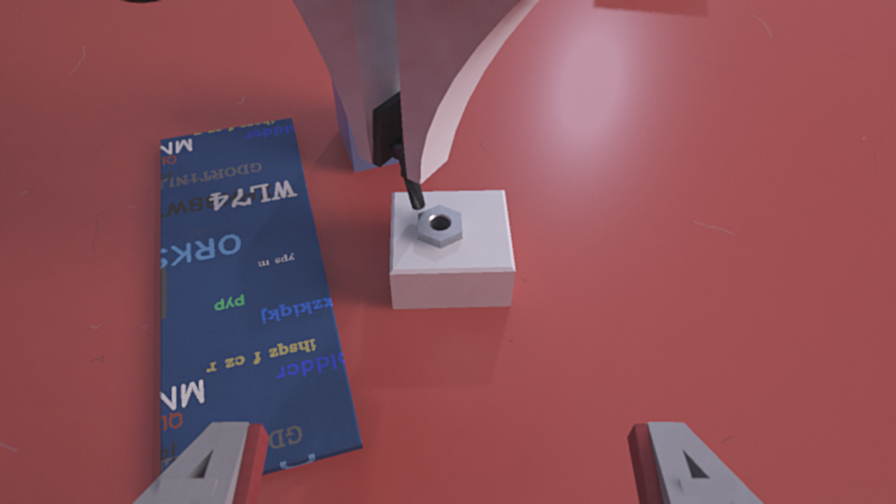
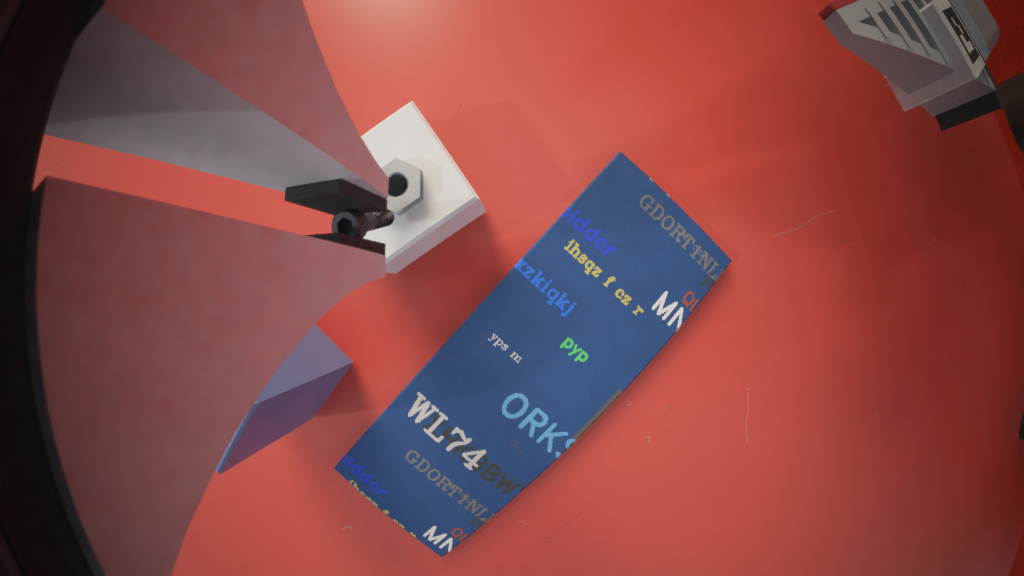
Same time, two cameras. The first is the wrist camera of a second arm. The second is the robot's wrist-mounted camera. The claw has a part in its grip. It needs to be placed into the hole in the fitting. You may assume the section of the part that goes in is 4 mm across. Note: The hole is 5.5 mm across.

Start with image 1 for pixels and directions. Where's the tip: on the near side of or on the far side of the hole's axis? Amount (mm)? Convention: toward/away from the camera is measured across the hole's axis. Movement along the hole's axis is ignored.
far side, 5.6 mm

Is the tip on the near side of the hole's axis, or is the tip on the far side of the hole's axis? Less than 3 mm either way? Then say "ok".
far side

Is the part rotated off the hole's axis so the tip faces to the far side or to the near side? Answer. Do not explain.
near side

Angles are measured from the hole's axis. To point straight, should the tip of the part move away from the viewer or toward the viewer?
away

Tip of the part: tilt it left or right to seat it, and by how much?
Left by 11°

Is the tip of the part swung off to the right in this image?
Yes.
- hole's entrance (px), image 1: (439, 222)
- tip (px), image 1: (418, 206)
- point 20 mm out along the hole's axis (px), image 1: (439, 165)
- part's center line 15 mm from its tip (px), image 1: (405, 159)
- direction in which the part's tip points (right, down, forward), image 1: [0.19, 0.75, 0.63]
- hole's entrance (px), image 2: (395, 184)
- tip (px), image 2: (386, 217)
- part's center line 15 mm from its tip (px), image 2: (358, 223)
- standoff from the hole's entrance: 0.6 mm
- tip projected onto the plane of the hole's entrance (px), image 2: (387, 218)
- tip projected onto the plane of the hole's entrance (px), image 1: (418, 207)
